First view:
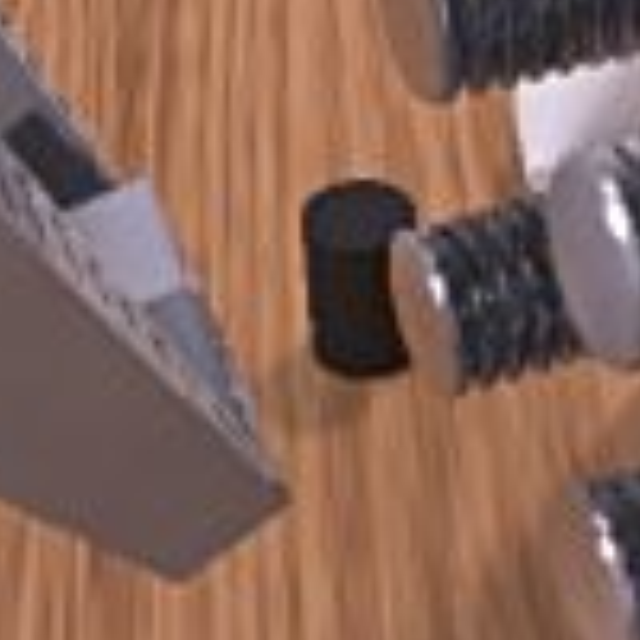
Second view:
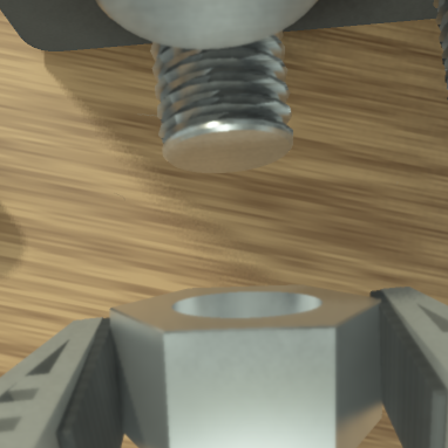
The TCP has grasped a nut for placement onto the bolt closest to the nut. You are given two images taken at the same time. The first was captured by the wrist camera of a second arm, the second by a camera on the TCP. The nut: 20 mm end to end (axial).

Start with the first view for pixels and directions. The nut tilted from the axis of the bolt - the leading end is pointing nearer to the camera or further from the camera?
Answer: Nearer
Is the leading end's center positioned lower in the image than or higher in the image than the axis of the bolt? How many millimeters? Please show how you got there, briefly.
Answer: Leading end at [218, 338], bolt at [419, 317]
Gap along the axis ≈ 27.1 mm
Pushed straight on, it lands at [419, 284]
Its miss has a component of 32.0 px toward the top of the picture
Scale that way ≈ 7.75 px/mm
Offset = 32.0 / 7.75 = 4.1 mm
=> 4.1 mm higher
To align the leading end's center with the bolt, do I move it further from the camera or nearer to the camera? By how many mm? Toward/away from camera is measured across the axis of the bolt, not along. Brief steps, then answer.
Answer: The first view: leading end at [218, 338], bolt at [419, 317]
The second view: leading end at [247, 303], bolt at [228, 153]
Let g be the gap along the axis, d the offset away from the first view's camera, and s the offset downward in the first view
s ≈ -4.1 mm
In the first view it looks 25.1 mm out along the axis: 0.97 g + 0.26 d = 25.1
In the second view it looks 0.5 mm across the axis (right is positive): -0.76 d + 0.65 s = 0.5
Solving: g = 27.0 mm, d = -4.2 mm
=> 4.2 mm further
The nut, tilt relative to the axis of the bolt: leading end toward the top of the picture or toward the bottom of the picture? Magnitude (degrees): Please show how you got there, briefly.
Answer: Leading end at [218, 338]
10 mm back along its center line: [145, 370]
If it were straight, that would be at [142, 358]
The difference has a component of 11.7 px toward the bottom of the picture
At about 8.05 px/mm, that's 11.7 / 8.05 = 1.5 mm
Its back end leans asin(1.5 / 10) = 9° that way, so its leading end points toward the top of the picture
=> 9 deg up
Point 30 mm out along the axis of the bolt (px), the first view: [200, 377]
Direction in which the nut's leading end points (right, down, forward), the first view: [0.90, -0.39, 0.20]
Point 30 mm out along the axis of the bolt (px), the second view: [246, 322]
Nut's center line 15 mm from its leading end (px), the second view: [249, 391]
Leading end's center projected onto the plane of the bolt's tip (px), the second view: [230, 141]
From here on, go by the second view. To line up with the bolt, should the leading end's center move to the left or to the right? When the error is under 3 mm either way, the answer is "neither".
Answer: neither
